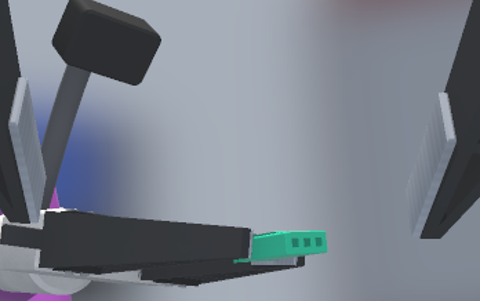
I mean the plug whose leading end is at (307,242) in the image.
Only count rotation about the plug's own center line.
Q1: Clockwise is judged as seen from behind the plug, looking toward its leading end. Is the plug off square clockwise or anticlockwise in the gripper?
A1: Clockwise

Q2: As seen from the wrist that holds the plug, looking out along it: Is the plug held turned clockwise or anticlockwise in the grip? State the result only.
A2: Clockwise
